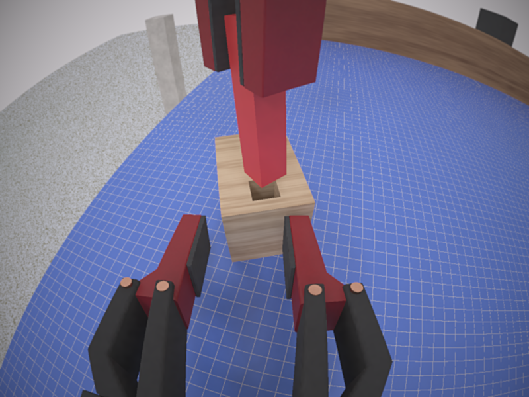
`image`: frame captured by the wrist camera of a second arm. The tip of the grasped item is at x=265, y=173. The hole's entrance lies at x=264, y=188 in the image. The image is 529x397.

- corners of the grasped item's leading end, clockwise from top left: x=244, y=172, x=268, y=160, x=286, y=174, x=261, y=188
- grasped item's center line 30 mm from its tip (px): x=260, y=114
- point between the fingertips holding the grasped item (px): x=254, y=71
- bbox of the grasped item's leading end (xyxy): [244, 160, 286, 188]
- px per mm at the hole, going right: 2.0
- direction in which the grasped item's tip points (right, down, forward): [0.06, 0.70, 0.72]
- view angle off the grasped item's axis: 49.8°
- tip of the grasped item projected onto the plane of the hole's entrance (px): x=265, y=194
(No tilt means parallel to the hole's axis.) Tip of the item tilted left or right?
Right
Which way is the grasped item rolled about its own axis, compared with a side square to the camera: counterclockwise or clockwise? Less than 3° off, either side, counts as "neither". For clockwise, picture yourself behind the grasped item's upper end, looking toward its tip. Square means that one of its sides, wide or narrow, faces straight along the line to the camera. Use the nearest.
counterclockwise
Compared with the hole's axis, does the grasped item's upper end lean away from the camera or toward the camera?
away
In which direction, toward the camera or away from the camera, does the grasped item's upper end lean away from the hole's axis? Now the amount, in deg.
away, 2.8°
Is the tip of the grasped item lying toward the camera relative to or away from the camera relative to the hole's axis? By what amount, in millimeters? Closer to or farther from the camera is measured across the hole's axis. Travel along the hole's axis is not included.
toward, 4.0 mm
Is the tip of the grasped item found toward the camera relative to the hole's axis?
yes
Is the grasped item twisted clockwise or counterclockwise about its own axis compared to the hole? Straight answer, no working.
counterclockwise
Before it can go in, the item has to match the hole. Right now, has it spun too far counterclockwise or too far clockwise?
counterclockwise
